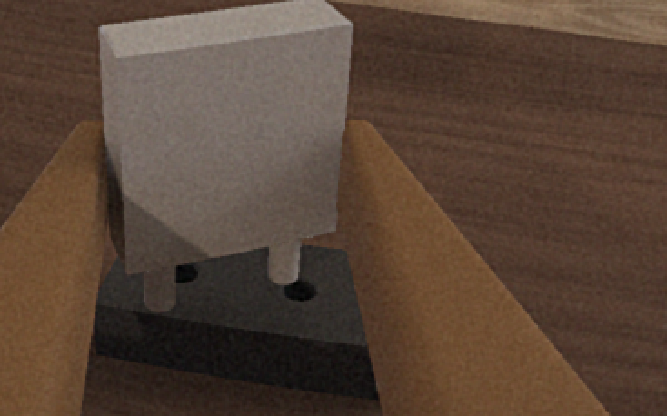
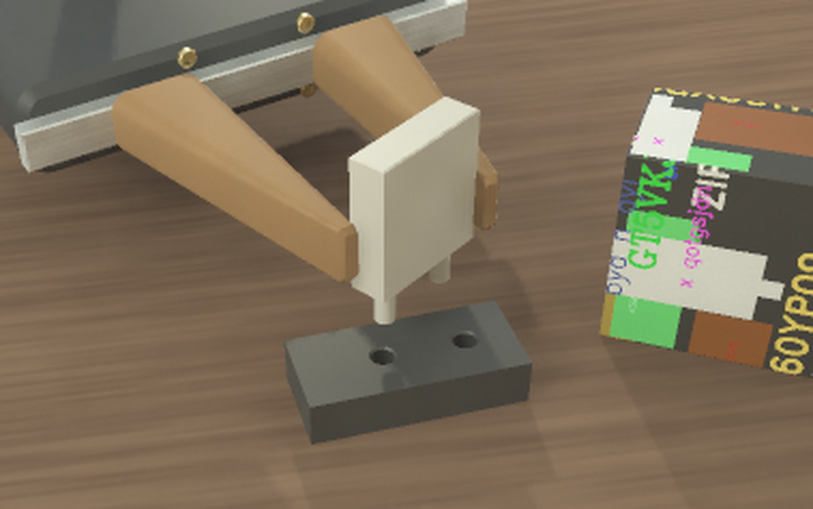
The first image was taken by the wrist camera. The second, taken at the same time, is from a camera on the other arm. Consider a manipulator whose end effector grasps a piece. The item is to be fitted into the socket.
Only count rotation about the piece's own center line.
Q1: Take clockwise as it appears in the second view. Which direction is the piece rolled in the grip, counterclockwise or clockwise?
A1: Counterclockwise
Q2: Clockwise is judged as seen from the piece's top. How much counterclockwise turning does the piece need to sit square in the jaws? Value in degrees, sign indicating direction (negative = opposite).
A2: -18.6
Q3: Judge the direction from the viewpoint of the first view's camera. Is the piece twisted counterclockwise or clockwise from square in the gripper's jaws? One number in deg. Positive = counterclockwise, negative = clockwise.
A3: 18.6
